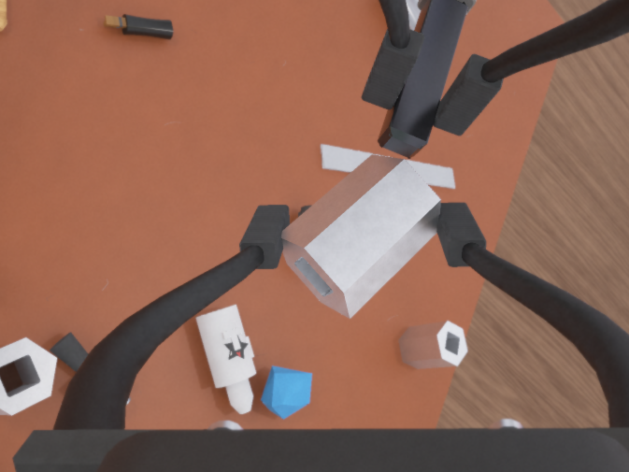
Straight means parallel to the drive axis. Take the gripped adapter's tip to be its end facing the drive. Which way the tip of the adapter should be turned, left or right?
It should be turned to the left.

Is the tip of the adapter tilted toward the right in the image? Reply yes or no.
yes

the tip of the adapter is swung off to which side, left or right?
right

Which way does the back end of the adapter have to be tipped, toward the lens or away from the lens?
Away from the lens

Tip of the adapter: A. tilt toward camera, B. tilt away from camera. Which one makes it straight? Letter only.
A

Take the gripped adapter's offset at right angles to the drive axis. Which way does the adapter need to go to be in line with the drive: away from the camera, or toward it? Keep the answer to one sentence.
It needs to go toward the camera.

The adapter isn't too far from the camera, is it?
Yes, it is.

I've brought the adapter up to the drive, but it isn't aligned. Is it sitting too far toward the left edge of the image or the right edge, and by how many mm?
The right edge, 5.8 mm
